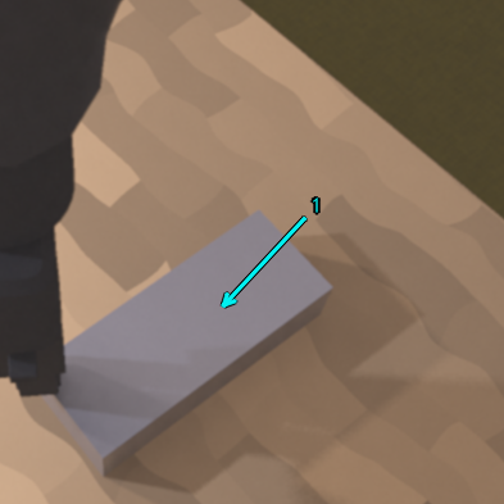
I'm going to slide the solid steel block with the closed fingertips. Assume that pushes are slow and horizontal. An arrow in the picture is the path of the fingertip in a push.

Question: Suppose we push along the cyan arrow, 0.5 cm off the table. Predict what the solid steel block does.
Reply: It slides along with almost no turn.
